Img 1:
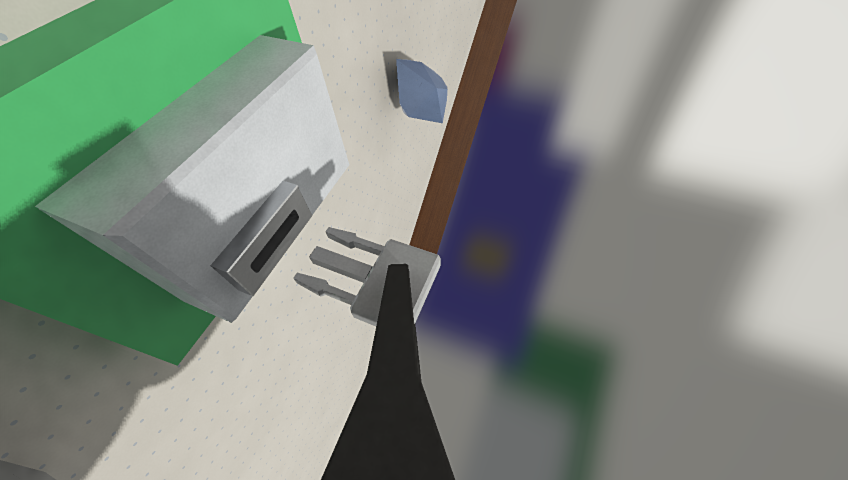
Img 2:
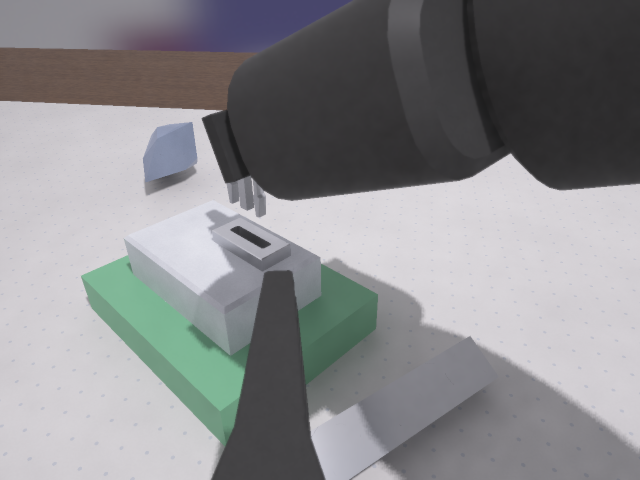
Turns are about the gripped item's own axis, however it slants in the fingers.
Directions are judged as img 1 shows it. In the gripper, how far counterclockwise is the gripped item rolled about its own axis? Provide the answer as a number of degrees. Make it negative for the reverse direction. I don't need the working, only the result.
0.0
